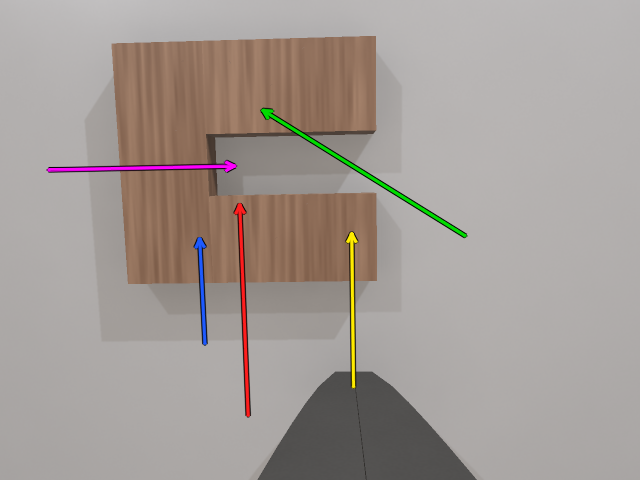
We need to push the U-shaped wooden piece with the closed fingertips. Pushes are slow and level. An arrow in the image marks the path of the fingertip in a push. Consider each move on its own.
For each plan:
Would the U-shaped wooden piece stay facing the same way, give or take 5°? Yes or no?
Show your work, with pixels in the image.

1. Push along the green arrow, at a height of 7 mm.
Center of mass: [241, 165]
Path: [465, 235] to [263, 110]
Looking along the push, its line passes 19 mm right of the center of mass.
Pushing on the right turns it counterclockwise.
Answer: No

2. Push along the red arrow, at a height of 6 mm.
Center of mass: [241, 165]
Path: [248, 415] to [239, 204]
Looking along the push, its line passes 1 mm left of the center of mass.
That leaves almost no lever to turn it.
Answer: Yes

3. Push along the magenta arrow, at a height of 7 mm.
Center of mass: [241, 165]
Path: [48, 169] to [234, 166]
The line of the push goes through the center of mass.
That leaves almost no lever to turn it.
Answer: Yes
